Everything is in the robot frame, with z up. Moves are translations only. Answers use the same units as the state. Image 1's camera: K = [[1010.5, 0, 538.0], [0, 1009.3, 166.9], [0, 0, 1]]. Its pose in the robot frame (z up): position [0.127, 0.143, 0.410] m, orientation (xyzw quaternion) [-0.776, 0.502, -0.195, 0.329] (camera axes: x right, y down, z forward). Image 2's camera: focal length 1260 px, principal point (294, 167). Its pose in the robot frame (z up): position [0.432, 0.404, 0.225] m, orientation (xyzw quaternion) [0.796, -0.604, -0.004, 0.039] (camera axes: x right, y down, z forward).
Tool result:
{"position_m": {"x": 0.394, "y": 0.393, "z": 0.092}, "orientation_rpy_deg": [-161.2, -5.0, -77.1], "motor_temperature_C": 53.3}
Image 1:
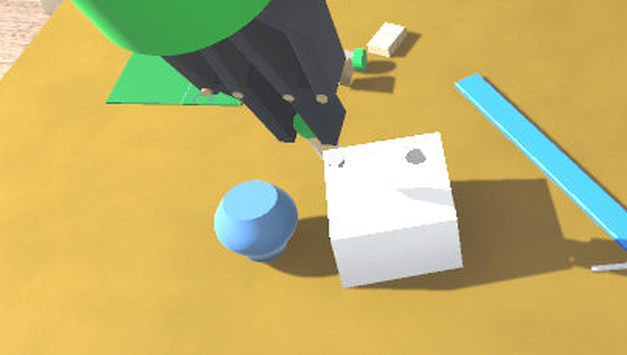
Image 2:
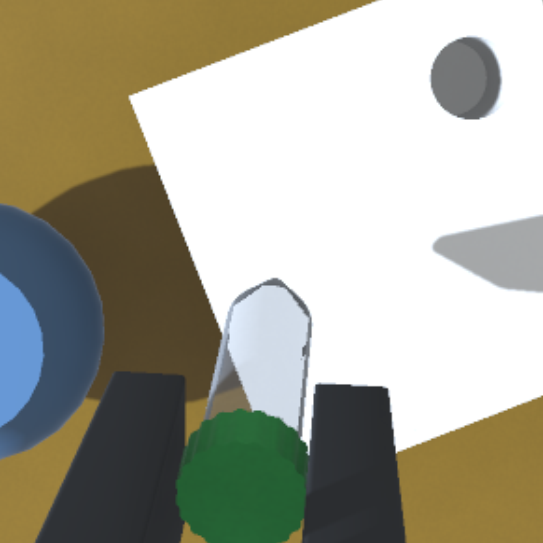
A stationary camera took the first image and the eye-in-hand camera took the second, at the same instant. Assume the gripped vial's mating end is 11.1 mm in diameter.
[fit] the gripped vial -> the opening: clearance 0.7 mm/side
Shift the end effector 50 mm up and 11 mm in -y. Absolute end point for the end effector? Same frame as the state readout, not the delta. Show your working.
Now at {"x": 0.394, "y": 0.393, "z": 0.092}
Move by {"x": 0.000, "y": -0.011, "z": 0.050}
x: 0.394 + 0.000 = 0.394
y: 0.393 - 0.011 = 0.382
z: 0.092 + 0.050 = 0.142
=> {"x": 0.394, "y": 0.382, "z": 0.142}

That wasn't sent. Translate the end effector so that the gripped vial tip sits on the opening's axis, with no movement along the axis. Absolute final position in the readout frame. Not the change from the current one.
{"x": 0.429, "y": 0.372, "z": 0.092}
